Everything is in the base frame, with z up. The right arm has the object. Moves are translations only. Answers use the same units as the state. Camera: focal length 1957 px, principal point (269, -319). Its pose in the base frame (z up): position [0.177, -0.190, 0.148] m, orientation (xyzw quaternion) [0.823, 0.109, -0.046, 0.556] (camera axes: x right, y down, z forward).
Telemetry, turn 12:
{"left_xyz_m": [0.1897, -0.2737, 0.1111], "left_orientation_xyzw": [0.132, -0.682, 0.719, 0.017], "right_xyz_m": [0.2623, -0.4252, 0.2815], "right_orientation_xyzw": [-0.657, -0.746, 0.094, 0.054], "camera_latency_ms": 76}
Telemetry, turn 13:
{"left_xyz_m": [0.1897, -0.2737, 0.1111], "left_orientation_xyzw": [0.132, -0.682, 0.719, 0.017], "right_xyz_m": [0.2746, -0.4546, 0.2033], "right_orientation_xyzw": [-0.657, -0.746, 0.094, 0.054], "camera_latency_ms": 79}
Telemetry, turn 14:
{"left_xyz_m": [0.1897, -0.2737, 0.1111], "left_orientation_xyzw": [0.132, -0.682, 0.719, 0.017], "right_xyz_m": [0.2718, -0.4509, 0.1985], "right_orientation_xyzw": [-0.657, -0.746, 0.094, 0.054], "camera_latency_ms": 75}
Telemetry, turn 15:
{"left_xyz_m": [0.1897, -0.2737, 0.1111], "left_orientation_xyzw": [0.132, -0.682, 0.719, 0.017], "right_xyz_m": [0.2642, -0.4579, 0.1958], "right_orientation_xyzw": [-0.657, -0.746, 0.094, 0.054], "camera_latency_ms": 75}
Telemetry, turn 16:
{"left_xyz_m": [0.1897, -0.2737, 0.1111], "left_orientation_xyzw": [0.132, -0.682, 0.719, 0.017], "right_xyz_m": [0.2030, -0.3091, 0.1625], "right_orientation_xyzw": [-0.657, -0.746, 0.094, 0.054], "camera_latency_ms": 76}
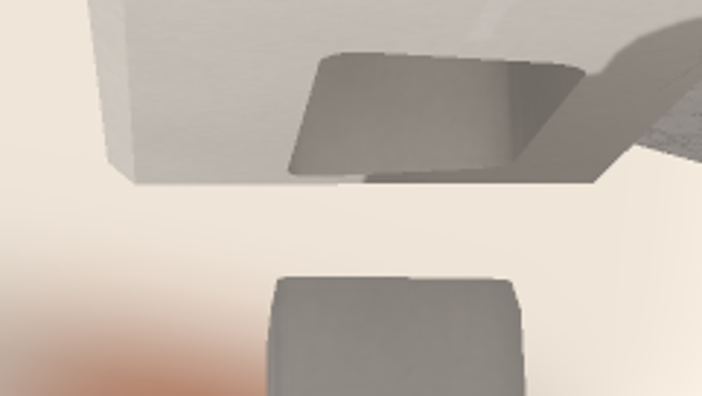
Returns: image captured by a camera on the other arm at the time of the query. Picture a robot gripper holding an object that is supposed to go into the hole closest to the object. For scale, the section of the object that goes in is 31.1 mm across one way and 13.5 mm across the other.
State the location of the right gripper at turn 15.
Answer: [0.2642, -0.4579, 0.1958]

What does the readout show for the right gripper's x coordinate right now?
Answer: 0.2030 m
